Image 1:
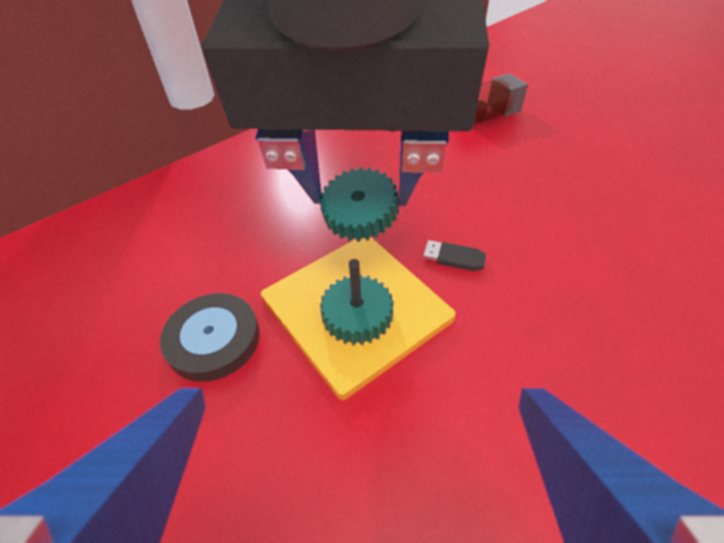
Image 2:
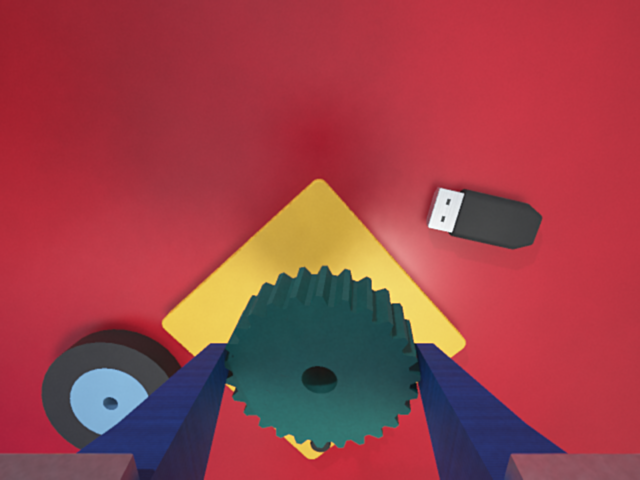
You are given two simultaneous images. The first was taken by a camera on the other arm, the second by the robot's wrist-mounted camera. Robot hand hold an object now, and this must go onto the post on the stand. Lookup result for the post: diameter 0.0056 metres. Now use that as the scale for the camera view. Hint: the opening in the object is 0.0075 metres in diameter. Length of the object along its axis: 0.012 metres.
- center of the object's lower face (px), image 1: [361, 210]
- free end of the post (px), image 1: [354, 262]
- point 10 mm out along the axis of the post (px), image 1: [353, 248]
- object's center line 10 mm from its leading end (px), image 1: [358, 198]
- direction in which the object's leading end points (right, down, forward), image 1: [0.15, 0.52, 0.84]
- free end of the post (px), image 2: [320, 445]
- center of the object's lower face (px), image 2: [324, 342]
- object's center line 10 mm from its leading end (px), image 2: [320, 373]
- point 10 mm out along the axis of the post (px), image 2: [320, 476]
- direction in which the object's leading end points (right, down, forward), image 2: [0.10, -0.41, 0.90]
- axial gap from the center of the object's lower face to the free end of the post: 5 mm
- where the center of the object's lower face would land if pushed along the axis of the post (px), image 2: [324, 332]
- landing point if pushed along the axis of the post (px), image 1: [361, 217]
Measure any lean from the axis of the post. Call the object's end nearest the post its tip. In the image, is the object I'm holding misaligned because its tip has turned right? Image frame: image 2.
Yes
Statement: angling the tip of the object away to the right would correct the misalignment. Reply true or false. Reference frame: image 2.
false
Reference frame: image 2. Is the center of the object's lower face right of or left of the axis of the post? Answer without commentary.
right
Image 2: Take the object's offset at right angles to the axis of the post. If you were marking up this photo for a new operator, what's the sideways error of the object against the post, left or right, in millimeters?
Right, 1 mm
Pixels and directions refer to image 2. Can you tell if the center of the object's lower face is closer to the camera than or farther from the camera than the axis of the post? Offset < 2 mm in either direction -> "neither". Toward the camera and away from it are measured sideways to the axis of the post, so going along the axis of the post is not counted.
closer
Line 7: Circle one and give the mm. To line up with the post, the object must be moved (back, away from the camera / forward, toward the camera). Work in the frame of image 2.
Back, away from the camera, 33 mm
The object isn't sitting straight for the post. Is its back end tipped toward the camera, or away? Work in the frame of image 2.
Away
